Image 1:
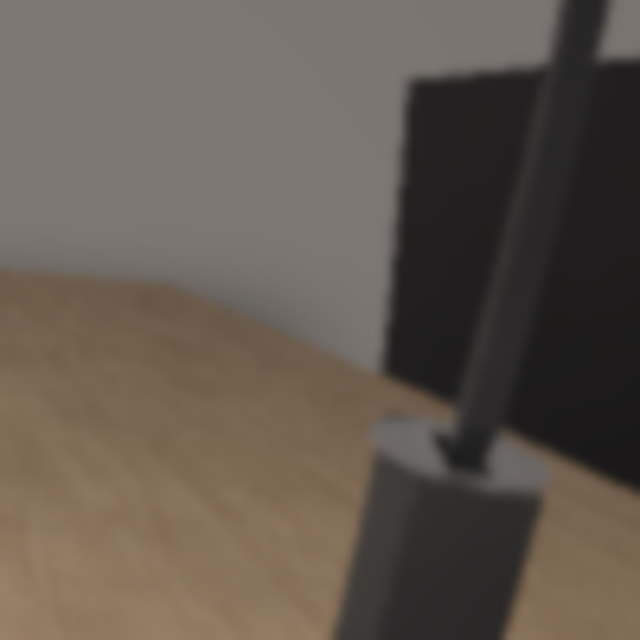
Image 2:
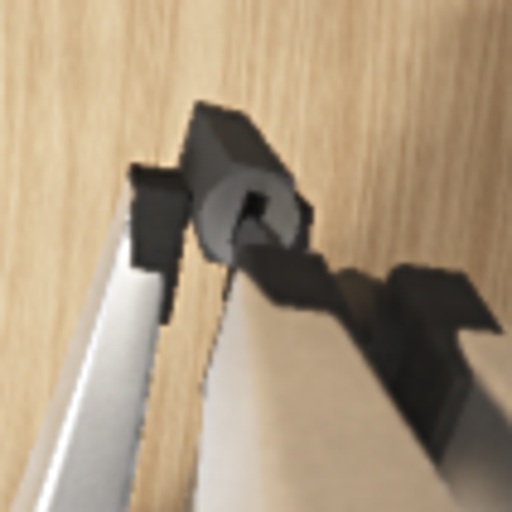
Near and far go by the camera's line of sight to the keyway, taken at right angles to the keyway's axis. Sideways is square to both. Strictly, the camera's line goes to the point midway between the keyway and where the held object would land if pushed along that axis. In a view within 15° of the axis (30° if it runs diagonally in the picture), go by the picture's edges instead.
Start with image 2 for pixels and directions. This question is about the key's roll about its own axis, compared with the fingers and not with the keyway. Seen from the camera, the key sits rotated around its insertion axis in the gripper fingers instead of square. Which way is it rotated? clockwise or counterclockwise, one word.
clockwise
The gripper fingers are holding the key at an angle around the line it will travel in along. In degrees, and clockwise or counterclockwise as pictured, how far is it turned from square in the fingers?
14 degrees, clockwise
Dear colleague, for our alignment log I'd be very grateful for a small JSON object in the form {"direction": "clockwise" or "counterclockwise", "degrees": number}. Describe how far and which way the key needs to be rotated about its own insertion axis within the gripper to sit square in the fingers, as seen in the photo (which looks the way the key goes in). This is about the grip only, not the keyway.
{"direction": "counterclockwise", "degrees": 14}
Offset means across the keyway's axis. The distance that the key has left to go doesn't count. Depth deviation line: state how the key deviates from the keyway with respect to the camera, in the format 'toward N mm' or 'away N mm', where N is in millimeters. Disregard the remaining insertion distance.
away 1.1 mm
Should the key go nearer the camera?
Yes
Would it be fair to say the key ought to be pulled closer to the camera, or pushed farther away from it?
pulled
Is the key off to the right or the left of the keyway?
It's off to the left.
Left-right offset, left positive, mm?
1.0 mm
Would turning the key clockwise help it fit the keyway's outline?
No.
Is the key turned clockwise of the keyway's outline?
Yes.
